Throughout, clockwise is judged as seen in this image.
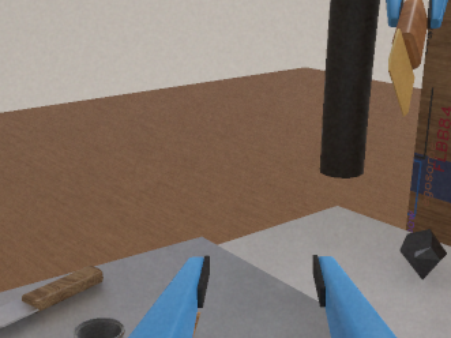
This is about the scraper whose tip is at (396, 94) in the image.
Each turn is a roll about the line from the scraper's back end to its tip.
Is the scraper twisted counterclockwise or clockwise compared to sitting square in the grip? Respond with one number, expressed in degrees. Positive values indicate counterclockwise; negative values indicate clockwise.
22
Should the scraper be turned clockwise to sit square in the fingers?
yes
